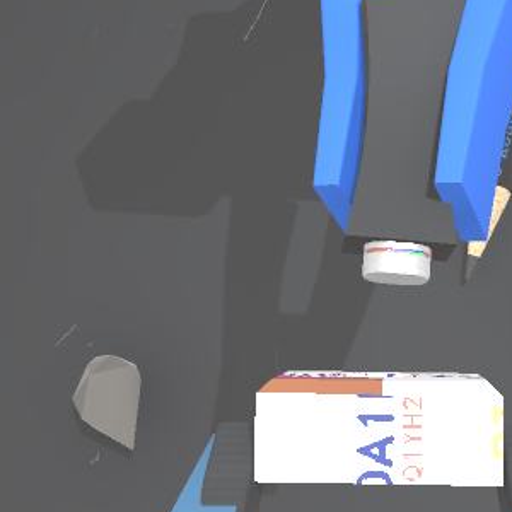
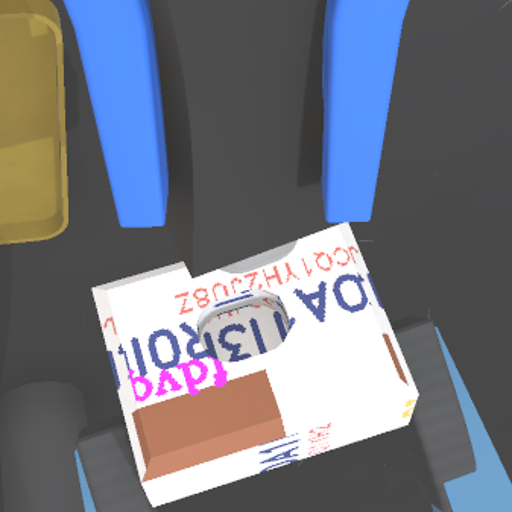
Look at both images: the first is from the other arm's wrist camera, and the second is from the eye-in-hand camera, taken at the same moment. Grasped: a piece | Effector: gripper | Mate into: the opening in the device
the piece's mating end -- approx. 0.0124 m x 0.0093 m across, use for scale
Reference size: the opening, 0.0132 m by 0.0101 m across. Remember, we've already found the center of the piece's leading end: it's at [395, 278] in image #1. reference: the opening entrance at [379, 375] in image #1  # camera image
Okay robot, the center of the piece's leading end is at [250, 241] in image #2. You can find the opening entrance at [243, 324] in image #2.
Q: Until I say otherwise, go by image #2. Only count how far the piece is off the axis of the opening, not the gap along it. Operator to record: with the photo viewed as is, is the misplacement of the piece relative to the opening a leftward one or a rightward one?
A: Rightward
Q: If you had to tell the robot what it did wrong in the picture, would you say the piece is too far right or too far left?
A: I'd say it's too far right.
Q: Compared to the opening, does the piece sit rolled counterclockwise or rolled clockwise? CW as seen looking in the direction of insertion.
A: counterclockwise
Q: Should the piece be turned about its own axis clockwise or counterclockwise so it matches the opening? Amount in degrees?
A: clockwise, 7°
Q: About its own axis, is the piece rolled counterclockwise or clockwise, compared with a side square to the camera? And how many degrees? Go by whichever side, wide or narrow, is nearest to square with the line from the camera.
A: counterclockwise, 20°
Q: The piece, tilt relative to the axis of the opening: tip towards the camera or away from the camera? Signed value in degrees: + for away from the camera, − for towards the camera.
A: -11
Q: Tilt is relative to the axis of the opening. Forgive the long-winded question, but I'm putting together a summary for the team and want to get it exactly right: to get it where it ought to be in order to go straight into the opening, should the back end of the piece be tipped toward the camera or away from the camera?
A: Toward
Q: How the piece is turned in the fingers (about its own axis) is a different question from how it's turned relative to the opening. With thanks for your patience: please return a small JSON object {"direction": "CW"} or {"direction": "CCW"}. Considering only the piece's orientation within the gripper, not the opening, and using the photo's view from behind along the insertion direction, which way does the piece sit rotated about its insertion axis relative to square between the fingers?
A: {"direction": "CCW"}
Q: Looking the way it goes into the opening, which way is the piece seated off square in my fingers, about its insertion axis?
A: Counterclockwise
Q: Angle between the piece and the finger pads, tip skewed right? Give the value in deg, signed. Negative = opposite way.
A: 1
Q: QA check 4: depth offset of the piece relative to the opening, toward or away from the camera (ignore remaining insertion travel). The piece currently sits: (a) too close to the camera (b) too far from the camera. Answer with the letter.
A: b
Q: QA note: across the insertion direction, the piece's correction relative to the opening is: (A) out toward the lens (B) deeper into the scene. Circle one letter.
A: A
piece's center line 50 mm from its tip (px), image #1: [409, 36]
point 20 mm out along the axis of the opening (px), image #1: [380, 262]
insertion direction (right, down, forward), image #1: [-0.01, 0.98, -0.19]
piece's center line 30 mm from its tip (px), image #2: [238, 68]
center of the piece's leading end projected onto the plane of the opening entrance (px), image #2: [253, 296]
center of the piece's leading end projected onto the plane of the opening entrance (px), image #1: [394, 374]
